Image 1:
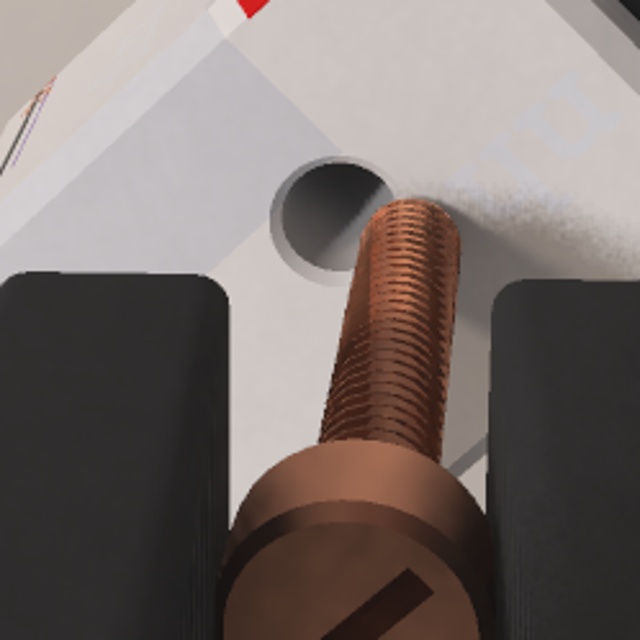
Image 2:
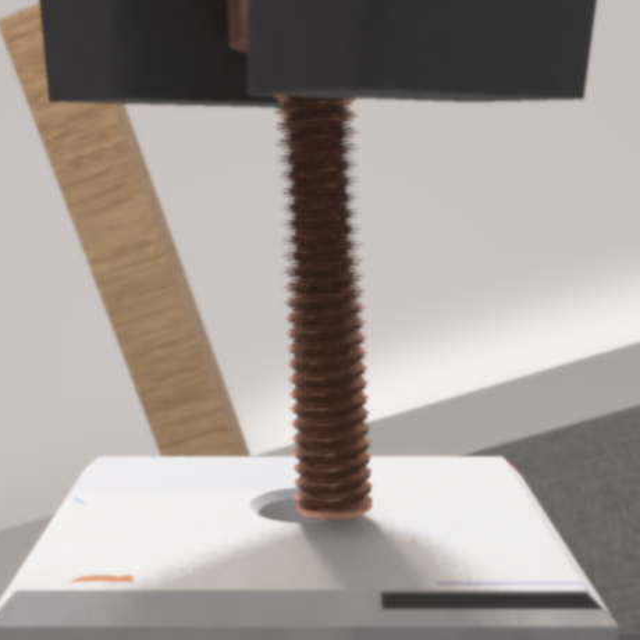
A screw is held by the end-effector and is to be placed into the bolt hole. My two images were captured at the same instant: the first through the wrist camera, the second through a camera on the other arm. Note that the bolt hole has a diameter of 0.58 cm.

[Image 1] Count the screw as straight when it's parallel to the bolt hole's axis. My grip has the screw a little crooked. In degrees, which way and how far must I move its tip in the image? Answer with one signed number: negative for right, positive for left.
5°
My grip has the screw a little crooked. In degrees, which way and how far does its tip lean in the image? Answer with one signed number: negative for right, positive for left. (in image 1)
-5°
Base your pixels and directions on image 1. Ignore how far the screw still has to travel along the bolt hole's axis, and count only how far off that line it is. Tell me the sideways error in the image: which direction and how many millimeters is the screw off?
Right, 3.5 mm
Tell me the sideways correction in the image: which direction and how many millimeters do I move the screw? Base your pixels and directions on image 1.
Left, 3.5 mm
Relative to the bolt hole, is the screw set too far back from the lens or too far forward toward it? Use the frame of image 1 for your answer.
Too far back from the lens, 0.8 mm.
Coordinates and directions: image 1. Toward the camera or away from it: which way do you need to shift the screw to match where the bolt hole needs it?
Toward
